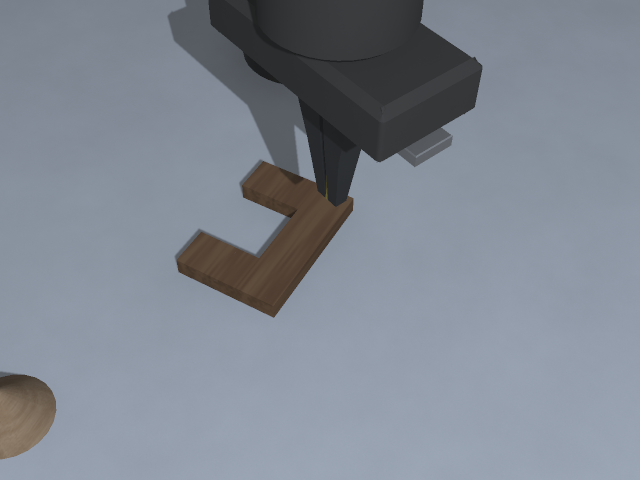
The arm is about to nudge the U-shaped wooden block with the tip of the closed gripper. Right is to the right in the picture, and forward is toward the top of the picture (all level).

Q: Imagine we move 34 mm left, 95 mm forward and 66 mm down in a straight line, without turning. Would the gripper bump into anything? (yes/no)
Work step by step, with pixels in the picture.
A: Path of the gripper's tip: (331, 197) to (274, 160)
Height above the table: 97 mm to 31 mm
Nothing is in the way.
Answer: no
